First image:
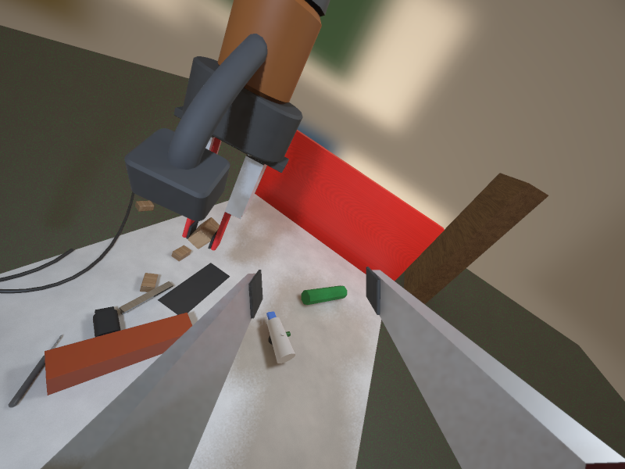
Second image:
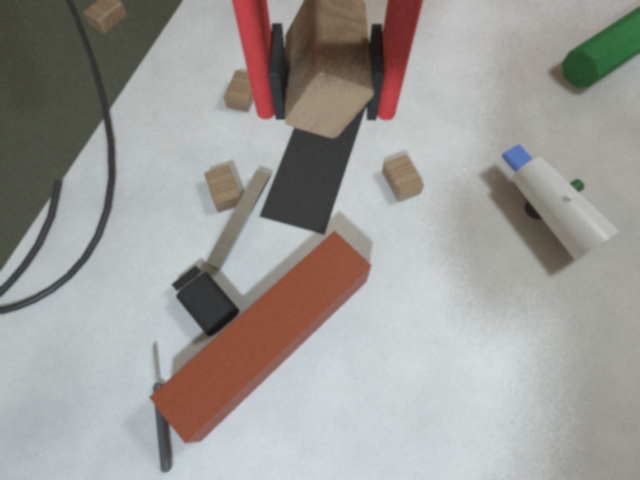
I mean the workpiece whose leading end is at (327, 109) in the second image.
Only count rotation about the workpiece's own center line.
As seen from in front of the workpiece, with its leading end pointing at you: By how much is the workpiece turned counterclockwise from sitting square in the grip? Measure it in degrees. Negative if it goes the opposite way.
-28
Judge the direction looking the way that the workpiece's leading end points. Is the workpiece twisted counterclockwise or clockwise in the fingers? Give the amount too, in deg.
counterclockwise, 28°
